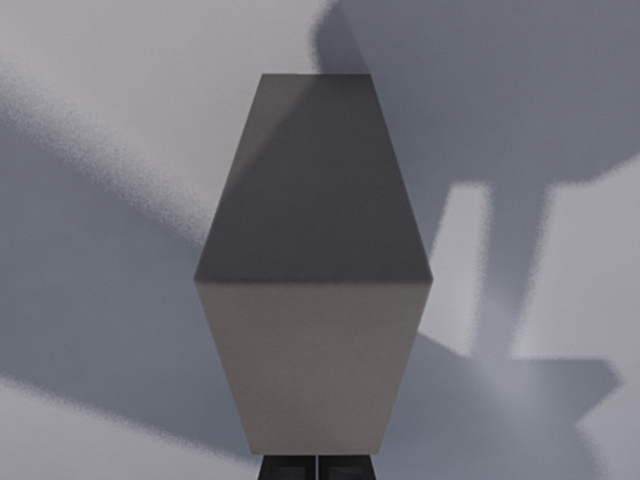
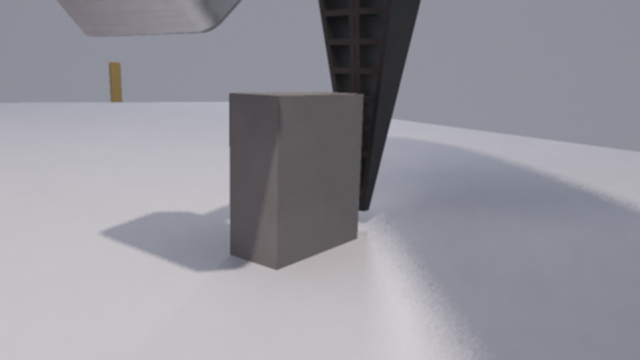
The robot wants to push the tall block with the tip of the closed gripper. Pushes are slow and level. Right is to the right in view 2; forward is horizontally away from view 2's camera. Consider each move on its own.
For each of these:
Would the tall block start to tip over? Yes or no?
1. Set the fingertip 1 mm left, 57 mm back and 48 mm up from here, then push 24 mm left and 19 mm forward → Yes
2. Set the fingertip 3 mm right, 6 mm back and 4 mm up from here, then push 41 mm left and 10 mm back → No
